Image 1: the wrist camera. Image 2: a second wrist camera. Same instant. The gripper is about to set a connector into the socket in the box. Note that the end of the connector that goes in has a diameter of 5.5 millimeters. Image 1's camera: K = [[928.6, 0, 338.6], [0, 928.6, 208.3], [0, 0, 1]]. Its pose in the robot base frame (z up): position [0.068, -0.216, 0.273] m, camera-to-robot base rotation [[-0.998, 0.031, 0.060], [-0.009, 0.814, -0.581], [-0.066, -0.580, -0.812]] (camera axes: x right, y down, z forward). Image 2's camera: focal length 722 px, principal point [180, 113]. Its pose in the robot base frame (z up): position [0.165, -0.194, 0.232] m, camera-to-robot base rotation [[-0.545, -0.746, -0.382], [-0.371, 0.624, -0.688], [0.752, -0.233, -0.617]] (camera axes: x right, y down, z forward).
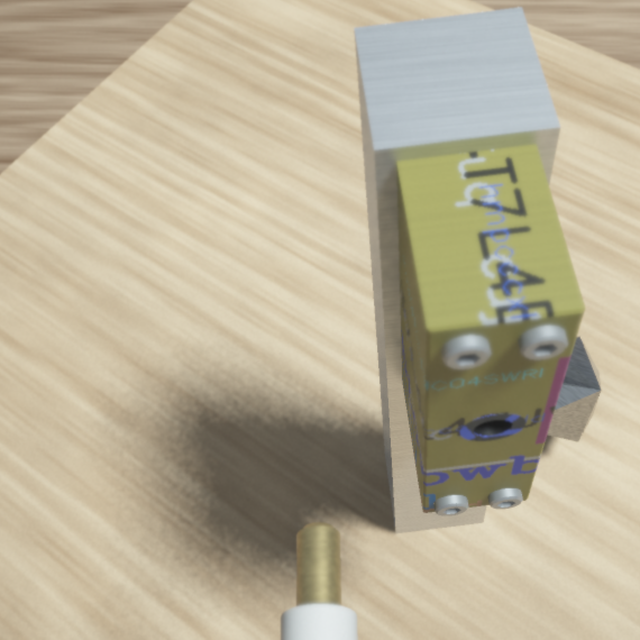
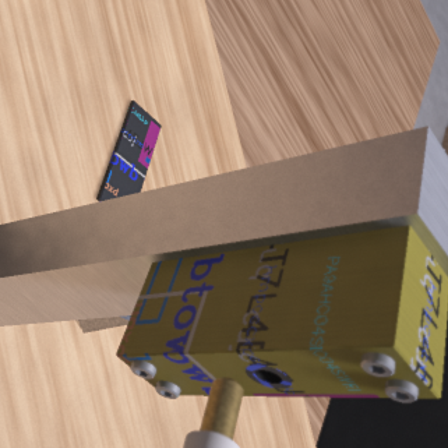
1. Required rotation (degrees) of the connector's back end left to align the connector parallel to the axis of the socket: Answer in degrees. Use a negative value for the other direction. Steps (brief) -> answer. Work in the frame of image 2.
Leading end at [228, 383]
10 mm back along its center line: [214, 440]
If it were straight, that would be at [212, 442]
The difference has a component of 1.9 px right
At about 6.35 px/mm, that's 1.9 / 6.35 = 0.3 mm
Its back end leans asin(0.3 / 10) = 2° that way, so its leading end points left
=> 2

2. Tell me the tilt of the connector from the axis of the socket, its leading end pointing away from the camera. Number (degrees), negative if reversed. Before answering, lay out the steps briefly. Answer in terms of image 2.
If it were straight, the connector would be seen about 68° from end-on
It's seen about 61° from end-on
Its back end leans 68 - 61 = 7° towards the camera, so its leading end points away from the camera
=> 7

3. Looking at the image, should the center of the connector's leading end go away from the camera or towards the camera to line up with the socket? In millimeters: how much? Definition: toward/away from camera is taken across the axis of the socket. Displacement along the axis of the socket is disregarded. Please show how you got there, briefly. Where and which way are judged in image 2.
Image 2: leading end at [228, 383], socket at [268, 376]
Image 1: leading end at [318, 528], socket at [492, 427]
Let g be the gap along the axis, d the offset away from image 2's camera, and s the offset to the right in image 2
s ≈ -6.8 mm
In image 2 it looks 3.0 mm out along the axis: 0.92 g + 0.39 d + 0.01 s = 3.0
In image 1 it looks -24.5 mm across the axis (right is positive): 0.67 d + 0.74 s = -24.5
Solving: g = 15.7 mm, d = -29.1 mm
=> away, 29.1 mm
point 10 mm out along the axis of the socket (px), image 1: [506, 492]
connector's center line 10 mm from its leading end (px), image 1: [318, 608]
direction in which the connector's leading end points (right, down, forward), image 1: [-0.02, -0.75, 0.66]
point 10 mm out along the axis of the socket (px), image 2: [257, 423]
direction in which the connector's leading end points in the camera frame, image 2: [0.27, -0.62, 0.74]
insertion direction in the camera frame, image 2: [0.31, -0.70, 0.64]
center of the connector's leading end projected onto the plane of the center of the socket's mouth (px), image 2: [251, 302]
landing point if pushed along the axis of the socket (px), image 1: [308, 414]
